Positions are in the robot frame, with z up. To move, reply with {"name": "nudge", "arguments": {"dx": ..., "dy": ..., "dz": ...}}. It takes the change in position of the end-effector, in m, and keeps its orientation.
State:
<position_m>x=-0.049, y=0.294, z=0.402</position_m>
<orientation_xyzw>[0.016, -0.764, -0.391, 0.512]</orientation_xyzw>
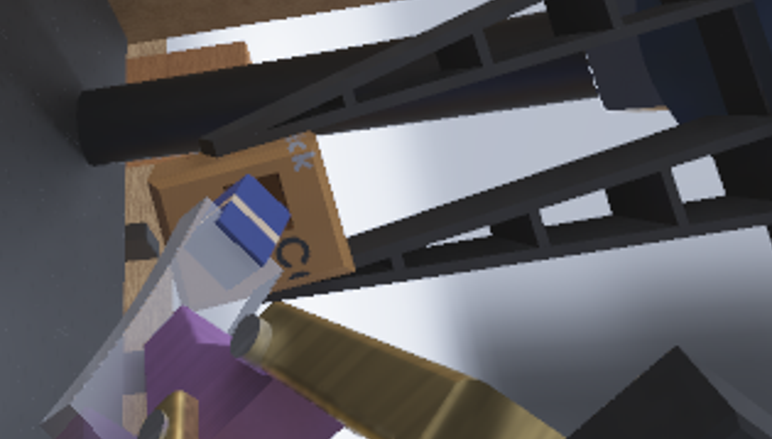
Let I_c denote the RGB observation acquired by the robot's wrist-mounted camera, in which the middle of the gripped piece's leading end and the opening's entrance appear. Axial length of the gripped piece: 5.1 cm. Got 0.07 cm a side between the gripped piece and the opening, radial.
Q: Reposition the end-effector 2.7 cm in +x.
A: {"name": "nudge", "arguments": {"dx": 0.027, "dy": 0.000, "dz": 0.000}}
